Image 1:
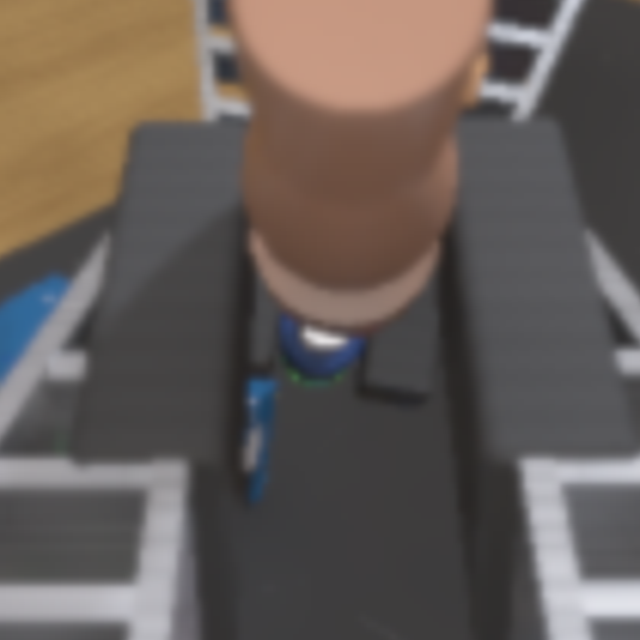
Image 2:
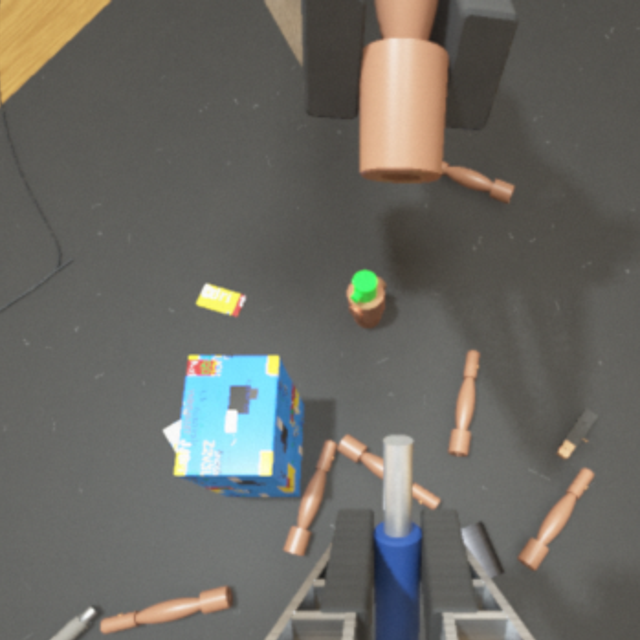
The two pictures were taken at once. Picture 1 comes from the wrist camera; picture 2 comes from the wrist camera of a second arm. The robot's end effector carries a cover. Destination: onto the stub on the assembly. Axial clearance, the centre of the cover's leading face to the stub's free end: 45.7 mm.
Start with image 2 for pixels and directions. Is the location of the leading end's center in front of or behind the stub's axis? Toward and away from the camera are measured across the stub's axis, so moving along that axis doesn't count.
in front
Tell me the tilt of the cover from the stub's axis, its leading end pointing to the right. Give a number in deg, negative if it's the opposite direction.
-2
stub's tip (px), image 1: [327, 315]
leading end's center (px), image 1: [343, 253]
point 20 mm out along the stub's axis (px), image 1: [333, 300]
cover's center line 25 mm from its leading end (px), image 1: [346, 207]
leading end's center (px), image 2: [400, 177]
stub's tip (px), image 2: [398, 440]
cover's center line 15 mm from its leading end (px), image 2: [404, 61]
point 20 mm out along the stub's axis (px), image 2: [398, 338]
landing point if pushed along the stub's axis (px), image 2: [399, 443]
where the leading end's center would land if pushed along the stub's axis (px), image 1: [328, 299]
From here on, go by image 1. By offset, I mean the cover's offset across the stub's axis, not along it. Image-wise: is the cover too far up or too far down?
Too far up
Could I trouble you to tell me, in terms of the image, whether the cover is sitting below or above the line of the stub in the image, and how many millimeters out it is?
Above, 1.6 mm
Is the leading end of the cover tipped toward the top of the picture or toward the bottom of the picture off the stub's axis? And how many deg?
0°
